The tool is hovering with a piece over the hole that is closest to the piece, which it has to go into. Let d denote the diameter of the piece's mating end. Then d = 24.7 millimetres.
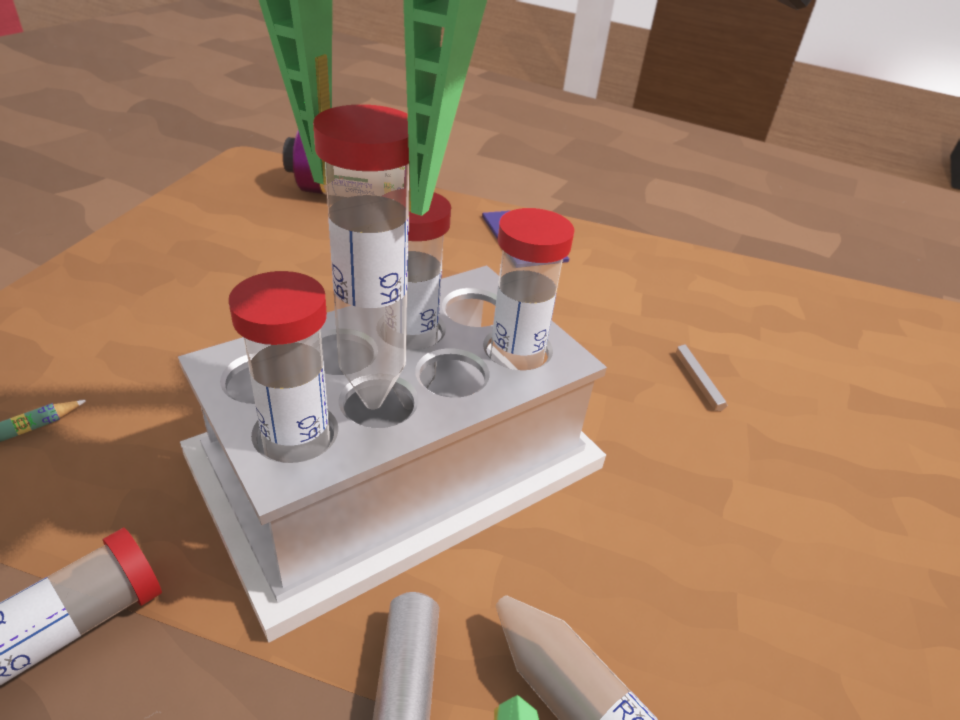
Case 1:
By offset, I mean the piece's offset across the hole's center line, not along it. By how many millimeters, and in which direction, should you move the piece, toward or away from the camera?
5.7 mm away from the camera
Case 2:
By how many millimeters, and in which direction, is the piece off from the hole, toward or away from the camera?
5.7 mm toward the camera
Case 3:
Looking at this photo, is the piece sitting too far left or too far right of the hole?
It's sitting too far left.
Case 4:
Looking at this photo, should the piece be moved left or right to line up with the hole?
It should be moved right.
